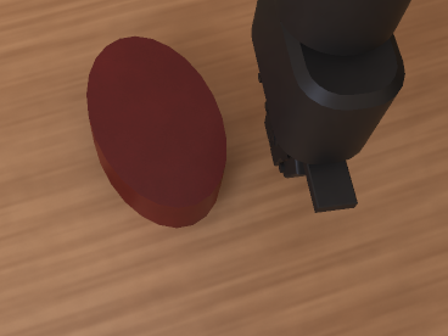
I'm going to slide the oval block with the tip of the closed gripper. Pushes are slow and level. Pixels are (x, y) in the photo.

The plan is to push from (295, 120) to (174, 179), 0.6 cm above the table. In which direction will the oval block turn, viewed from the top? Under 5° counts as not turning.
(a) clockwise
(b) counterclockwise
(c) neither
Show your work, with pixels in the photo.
In the photo, it goes mostly left.
The center of mass is at (155, 130). Projected to the push's height, it's at (155, 137).
The push's line passes below the center of mass.
Pushing left, below the center of mass, turns it clockwise.
Answer: a
